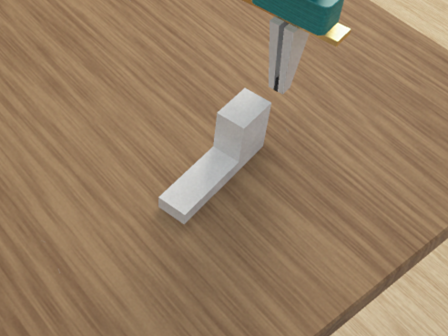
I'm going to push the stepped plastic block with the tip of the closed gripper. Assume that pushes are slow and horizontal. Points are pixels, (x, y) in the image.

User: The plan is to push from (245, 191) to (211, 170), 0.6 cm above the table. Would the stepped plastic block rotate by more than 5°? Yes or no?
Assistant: Yes
